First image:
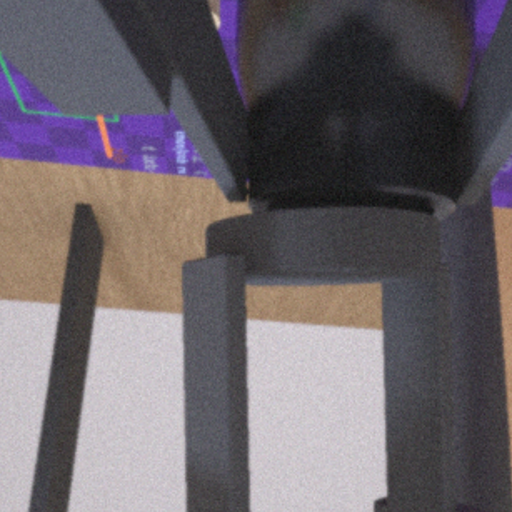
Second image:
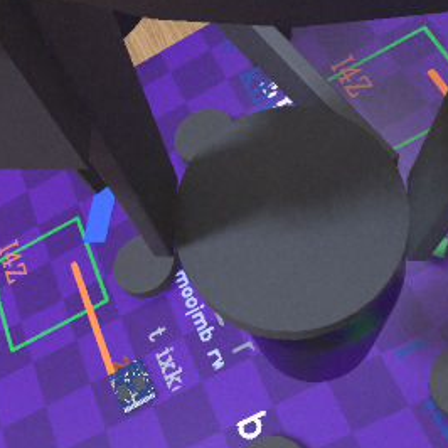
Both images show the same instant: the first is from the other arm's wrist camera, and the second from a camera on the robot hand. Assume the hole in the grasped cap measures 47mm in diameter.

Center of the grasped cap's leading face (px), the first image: (320, 227)
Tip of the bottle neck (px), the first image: (349, 213)
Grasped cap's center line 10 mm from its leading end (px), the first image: (321, 272)
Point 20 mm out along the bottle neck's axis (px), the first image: (347, 303)
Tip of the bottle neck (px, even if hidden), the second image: (311, 223)
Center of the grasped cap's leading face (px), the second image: (288, 232)
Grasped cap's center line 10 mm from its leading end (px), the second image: (288, 217)
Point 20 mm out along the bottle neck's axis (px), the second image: (310, 191)
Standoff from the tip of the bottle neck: 3.4 mm
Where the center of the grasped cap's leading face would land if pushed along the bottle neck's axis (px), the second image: (289, 237)
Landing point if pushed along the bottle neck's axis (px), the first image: (321, 212)
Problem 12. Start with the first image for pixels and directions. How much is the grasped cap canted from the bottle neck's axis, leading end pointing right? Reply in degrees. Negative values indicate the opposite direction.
-3
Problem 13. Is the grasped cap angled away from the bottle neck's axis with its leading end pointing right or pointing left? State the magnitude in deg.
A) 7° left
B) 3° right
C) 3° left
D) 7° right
C
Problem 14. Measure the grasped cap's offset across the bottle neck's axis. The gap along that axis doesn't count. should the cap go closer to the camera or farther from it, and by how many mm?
farther from the camera, 0.6 mm
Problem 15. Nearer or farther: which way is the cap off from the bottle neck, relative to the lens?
Nearer
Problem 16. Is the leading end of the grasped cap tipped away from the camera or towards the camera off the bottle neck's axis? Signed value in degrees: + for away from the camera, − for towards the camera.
-2
